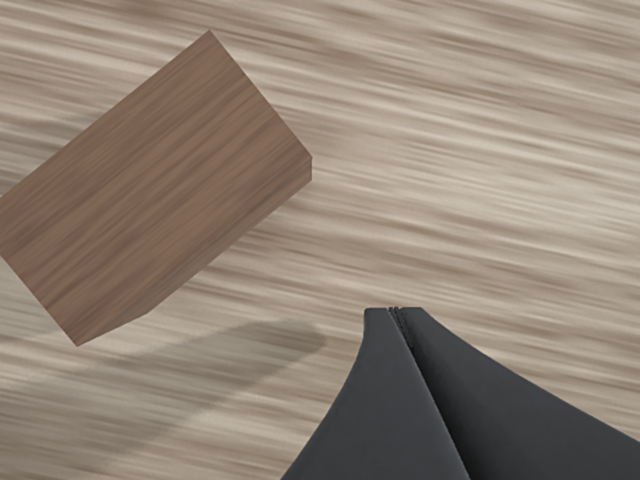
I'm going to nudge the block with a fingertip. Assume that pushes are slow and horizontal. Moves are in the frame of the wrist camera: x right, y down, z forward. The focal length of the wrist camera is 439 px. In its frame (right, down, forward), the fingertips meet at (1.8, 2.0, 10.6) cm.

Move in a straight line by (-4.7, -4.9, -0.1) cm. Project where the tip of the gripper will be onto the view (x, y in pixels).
(195, 118)

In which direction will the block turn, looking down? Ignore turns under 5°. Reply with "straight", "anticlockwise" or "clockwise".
anticlockwise

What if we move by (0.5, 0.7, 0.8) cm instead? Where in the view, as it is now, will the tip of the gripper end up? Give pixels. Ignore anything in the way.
(407, 342)

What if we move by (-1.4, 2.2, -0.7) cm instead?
(334, 425)

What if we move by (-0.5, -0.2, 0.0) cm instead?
(373, 311)

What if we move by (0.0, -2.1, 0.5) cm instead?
(389, 234)

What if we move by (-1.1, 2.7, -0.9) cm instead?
(350, 450)
